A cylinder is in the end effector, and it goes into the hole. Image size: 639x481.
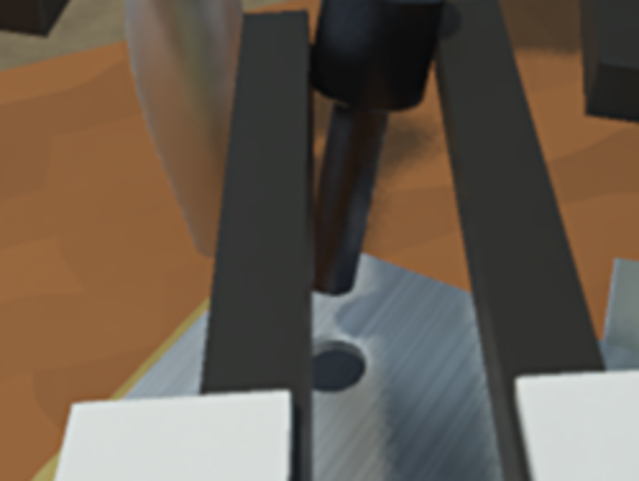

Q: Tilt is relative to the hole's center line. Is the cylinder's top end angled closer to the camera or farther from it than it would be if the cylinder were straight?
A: It's angled farther from the camera.
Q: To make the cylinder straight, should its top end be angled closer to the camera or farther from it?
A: It should be angled closer to the camera.
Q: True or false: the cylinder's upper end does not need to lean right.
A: true
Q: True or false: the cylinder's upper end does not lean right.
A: false
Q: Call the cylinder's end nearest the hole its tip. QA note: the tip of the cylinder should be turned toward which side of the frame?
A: Right
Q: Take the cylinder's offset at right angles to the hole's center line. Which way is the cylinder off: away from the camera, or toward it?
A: away
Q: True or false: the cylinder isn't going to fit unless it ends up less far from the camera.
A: True
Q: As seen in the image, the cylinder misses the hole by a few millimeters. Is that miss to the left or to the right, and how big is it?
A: To the right, 0.8 mm
